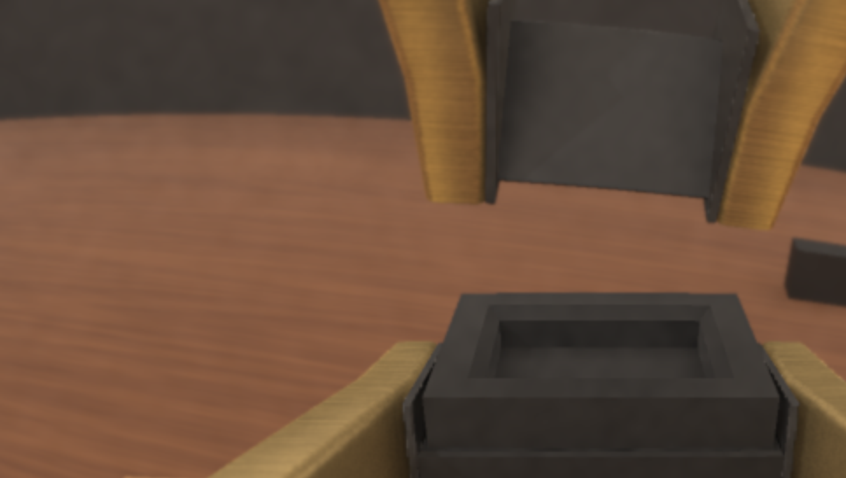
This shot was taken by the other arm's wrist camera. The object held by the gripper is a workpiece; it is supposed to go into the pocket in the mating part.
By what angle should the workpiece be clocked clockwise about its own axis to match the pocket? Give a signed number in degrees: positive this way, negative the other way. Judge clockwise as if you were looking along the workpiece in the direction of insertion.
1
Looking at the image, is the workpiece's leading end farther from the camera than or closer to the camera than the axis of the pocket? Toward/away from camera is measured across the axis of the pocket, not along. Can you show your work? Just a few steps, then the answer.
Leading end at [601, 188], pocket at [600, 337]
Gap along the axis ≈ 24.1 mm
Pushed straight in, it lands at [600, 344]
Its miss has a component of 6.5 px closer to the camera
Scale that way ≈ 2.86 px/mm
Offset = 6.5 / 2.86 = 2.3 mm
Answer: Closer
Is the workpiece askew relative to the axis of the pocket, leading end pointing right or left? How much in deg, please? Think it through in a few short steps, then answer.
Leading end at [601, 188]
20 mm back along its center line: [613, 47]
If it were straight, that would be at [601, 45]
The difference has a component of 12.4 px right
At about 7.47 px/mm, that's 12.4 / 7.47 = 1.7 mm
Its rear end leans asin(1.7 / 20) = 5° that way, so its leading end points left
Answer: 5° left
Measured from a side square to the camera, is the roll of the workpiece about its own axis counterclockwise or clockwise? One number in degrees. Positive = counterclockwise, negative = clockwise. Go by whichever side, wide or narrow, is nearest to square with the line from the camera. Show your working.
Across its leading end, its midline runs from [502, 181] to [698, 198]
Square to the camera, that would run from [502, 181] to [699, 198]
So it's rolled about 2° counterclockwise
Answer: 2
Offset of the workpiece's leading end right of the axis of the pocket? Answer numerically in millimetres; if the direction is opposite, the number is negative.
0.0
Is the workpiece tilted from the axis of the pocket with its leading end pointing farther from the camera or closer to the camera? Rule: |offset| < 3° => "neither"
Closer
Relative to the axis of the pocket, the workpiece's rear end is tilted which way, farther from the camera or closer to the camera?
Farther
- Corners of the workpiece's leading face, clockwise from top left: [497, 181], [506, 180], [690, 196], [708, 199]
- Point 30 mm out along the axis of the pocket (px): [601, 143]
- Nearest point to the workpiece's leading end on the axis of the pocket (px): [600, 184]
